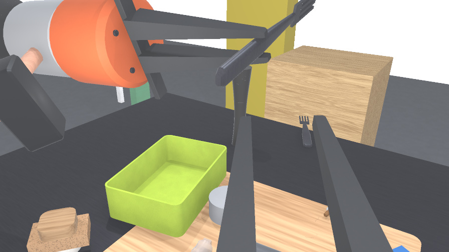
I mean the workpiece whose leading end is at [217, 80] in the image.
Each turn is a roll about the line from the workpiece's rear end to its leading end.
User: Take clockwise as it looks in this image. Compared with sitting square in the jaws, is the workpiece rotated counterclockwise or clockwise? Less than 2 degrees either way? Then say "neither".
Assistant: clockwise
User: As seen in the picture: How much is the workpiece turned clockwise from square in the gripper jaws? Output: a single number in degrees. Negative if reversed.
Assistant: +17
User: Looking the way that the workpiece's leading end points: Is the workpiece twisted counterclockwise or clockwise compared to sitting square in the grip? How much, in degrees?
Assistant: counterclockwise, 17 degrees
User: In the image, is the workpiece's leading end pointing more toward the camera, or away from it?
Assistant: toward
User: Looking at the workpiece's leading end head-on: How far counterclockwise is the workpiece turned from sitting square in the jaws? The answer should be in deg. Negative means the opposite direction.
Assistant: -17
